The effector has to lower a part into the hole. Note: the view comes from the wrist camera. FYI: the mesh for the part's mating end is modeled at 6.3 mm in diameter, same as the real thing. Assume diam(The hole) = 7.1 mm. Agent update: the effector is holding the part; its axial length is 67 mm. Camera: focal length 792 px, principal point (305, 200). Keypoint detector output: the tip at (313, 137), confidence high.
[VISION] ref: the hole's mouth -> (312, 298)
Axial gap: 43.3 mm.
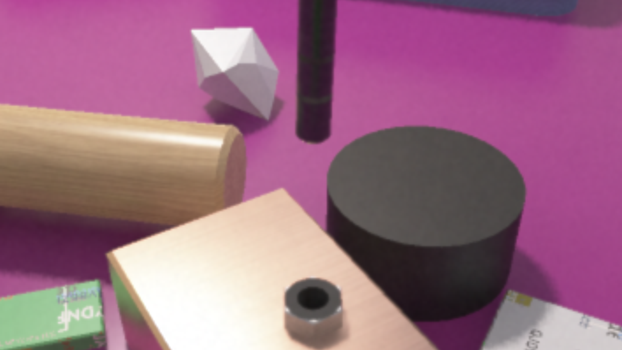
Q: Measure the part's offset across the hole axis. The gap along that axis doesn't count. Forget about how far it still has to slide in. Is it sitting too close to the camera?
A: Yes
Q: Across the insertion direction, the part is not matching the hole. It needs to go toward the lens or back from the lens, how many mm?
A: Back from the lens, 2 mm.
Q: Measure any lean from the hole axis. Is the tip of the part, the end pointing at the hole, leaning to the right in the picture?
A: No
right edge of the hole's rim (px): (329, 298)
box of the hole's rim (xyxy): [296, 286, 329, 310]
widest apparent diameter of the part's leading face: 25 px
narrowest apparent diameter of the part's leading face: 14 px
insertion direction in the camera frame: [0.01, 0.78, 0.63]
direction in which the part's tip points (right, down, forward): [-0.02, 0.79, 0.62]
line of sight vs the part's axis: 56°
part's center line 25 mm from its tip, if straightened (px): (312, 7)
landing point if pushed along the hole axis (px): (313, 305)
